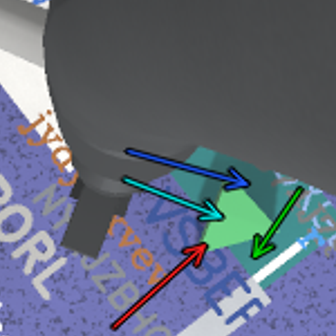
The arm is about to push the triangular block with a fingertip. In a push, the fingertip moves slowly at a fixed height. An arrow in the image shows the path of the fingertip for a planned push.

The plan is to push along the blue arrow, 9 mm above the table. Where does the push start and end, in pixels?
From [127, 151] to [246, 183]

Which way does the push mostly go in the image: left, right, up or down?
right

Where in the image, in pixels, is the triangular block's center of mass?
[233, 220]

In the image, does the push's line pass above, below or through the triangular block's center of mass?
Above it

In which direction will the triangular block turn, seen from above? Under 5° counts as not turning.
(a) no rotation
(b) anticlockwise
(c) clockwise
c
